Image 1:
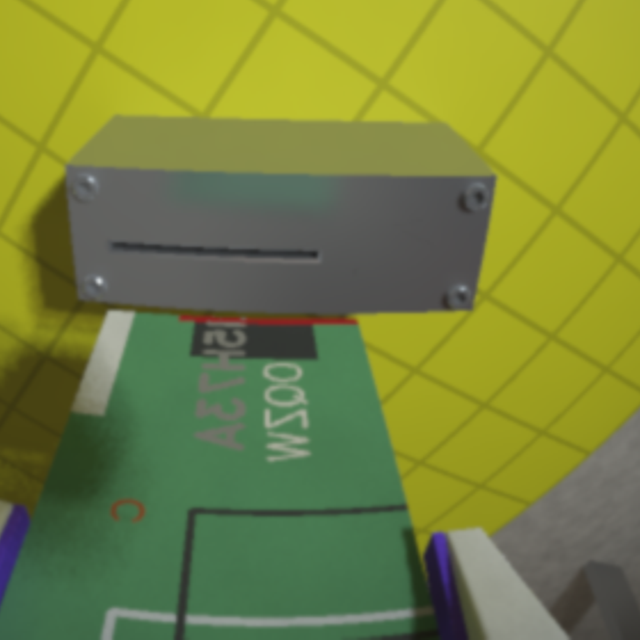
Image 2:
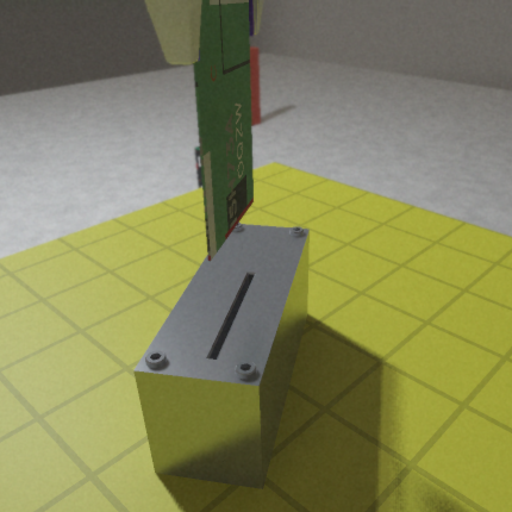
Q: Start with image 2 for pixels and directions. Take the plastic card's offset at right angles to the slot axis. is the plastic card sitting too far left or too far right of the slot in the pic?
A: too far right

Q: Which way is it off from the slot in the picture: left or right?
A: Right

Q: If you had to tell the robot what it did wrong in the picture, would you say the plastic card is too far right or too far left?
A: I'd say it's too far right.

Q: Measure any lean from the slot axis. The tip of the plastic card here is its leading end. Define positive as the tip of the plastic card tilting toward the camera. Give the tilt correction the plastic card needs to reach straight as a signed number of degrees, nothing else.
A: -3

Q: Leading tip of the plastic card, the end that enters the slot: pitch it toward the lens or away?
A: Away

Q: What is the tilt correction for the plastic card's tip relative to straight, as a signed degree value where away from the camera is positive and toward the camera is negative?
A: +3°

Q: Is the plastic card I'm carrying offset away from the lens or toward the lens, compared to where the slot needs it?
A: It's offset away from the lens.

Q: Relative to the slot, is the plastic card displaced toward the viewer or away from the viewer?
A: Away from the viewer

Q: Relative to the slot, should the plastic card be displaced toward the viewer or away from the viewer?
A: Toward the viewer
